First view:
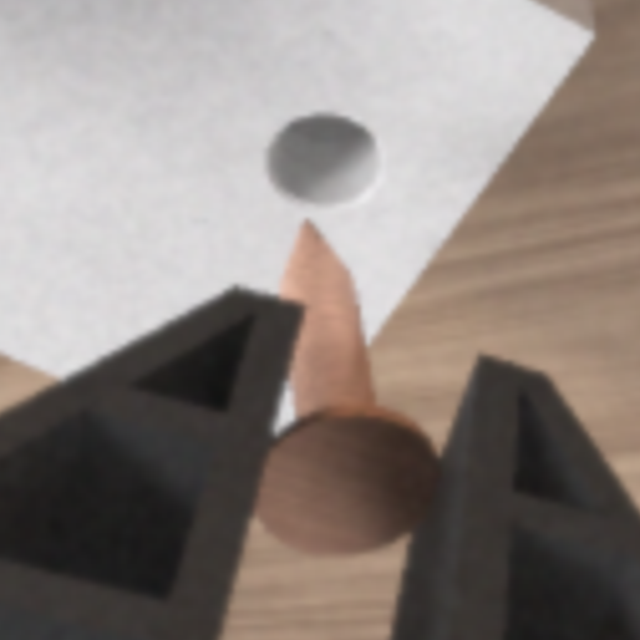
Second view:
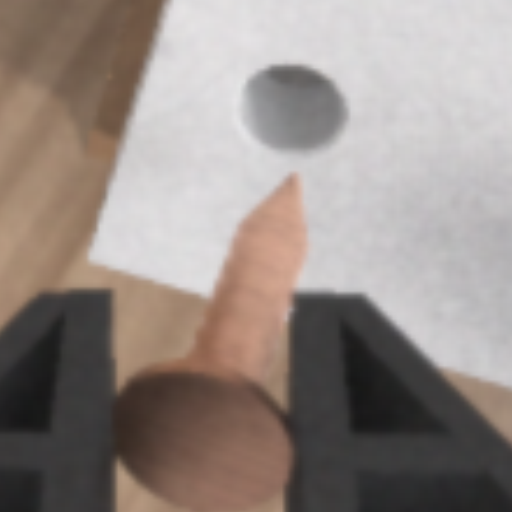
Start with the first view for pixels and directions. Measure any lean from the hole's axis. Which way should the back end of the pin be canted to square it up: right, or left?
It should be canted left.

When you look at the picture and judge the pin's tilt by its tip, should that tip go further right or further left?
The tip should go further right.

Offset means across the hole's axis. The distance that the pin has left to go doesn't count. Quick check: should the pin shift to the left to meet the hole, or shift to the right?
It should shift to the right.

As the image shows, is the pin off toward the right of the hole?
No
